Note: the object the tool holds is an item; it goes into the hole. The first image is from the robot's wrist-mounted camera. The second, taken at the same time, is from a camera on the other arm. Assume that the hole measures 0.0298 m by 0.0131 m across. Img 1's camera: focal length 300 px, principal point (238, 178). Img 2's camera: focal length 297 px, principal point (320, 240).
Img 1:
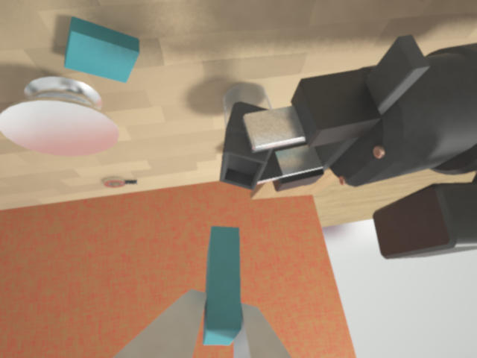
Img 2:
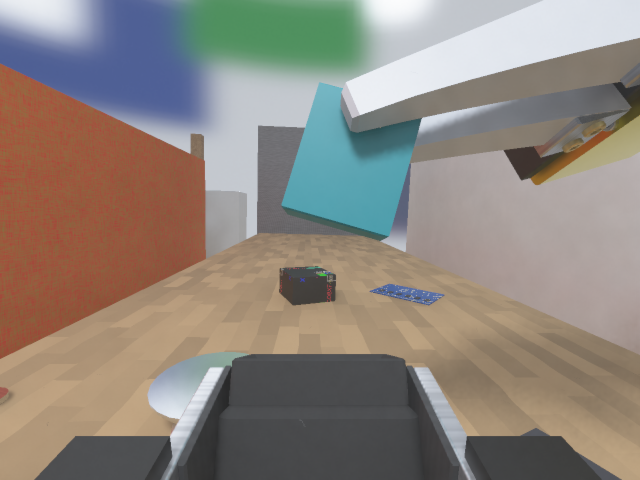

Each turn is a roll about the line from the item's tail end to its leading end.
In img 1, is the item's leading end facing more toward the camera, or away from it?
away
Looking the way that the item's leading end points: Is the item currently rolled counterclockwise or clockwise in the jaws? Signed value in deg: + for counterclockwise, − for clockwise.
2
